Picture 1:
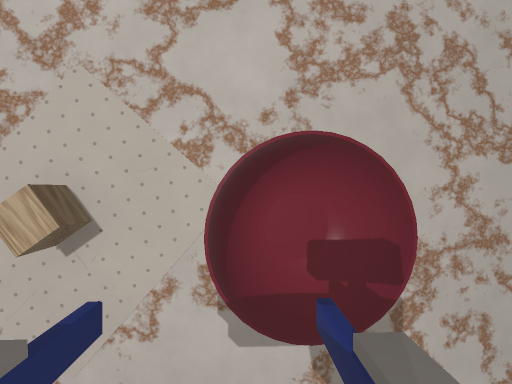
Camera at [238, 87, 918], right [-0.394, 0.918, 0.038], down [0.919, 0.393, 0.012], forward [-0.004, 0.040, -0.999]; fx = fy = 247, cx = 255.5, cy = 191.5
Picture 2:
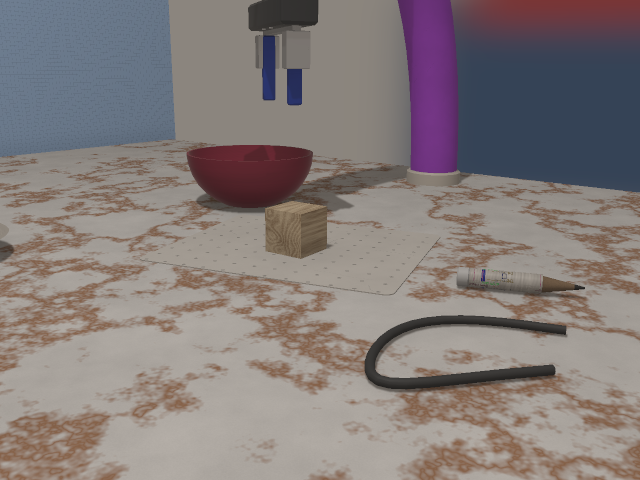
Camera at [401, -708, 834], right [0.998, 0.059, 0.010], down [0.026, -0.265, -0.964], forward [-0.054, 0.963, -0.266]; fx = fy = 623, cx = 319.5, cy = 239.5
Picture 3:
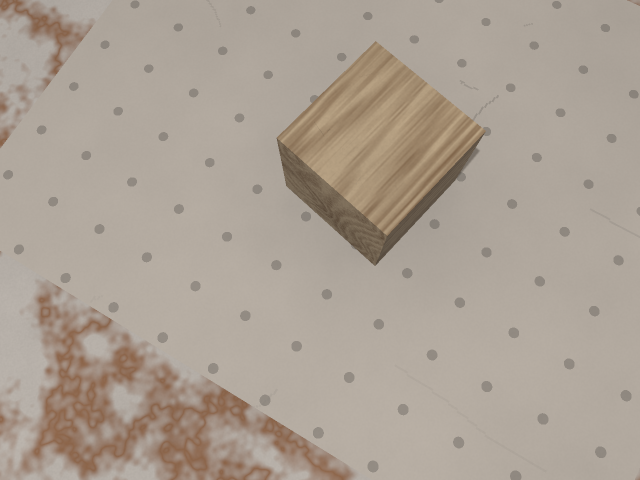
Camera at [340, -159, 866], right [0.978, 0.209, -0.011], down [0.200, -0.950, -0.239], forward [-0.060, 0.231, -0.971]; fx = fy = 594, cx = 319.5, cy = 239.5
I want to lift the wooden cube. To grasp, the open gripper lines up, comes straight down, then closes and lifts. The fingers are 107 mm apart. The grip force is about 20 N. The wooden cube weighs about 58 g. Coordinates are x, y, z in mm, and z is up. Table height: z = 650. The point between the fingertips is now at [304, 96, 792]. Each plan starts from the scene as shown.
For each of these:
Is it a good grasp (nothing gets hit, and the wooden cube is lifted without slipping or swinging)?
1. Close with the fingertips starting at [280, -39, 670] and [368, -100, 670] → Yes
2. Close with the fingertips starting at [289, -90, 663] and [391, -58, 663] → Yes
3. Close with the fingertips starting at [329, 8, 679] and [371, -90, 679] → No
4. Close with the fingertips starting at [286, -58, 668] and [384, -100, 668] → Yes
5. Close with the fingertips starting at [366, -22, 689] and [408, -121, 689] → No
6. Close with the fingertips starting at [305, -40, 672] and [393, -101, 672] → Yes
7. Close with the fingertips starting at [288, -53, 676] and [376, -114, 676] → Yes
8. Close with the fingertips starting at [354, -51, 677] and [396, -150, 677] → No
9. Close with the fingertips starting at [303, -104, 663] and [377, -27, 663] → Yes
